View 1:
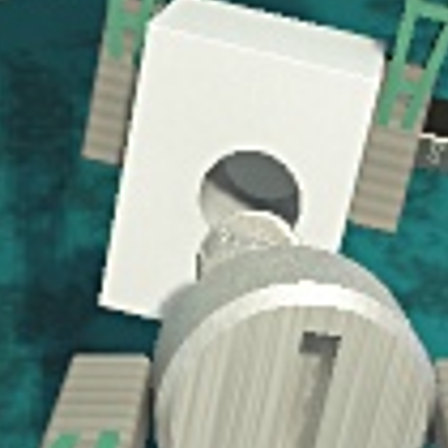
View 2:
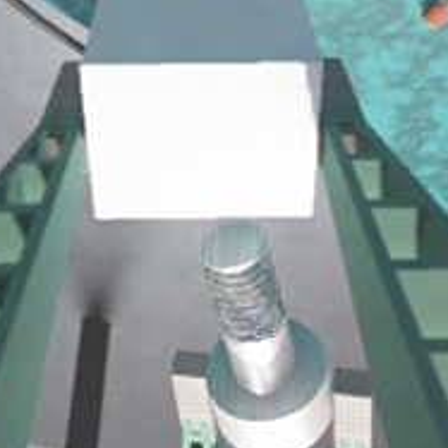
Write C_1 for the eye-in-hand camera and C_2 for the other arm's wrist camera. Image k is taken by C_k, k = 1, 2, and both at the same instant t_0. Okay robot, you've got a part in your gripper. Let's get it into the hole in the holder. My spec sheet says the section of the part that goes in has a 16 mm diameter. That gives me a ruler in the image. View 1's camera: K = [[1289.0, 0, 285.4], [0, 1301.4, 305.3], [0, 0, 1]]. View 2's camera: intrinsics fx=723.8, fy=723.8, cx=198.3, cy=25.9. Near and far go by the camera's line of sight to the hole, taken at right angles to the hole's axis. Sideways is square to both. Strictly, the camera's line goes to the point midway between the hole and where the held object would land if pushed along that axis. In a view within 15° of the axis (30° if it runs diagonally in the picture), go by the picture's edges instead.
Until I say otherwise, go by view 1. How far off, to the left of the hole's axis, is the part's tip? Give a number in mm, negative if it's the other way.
-3

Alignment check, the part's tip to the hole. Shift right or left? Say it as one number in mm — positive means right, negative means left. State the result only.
-3

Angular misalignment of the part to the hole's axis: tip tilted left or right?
left

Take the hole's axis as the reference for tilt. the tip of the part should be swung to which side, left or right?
right

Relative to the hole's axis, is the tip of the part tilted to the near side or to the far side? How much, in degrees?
far side, 6.2°

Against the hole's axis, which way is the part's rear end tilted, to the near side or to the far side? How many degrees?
near side, 6.2°

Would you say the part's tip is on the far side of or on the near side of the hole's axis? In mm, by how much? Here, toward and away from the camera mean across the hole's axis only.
near side, 2 mm
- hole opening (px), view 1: [250, 200]
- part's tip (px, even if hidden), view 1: [250, 261]
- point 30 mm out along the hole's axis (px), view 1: [223, 265]
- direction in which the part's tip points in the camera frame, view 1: [-0.12, -0.35, 0.93]
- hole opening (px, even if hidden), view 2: [216, 133]
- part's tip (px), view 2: [232, 243]
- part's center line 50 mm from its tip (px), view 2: [273, 395]
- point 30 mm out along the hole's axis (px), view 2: [216, 240]
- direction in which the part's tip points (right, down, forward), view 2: [-0.22, -0.89, -0.40]
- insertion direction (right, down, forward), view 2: [-0.01, -0.88, -0.48]
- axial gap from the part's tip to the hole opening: 30 mm
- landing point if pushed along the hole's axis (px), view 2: [233, 137]
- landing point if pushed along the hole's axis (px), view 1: [272, 197]
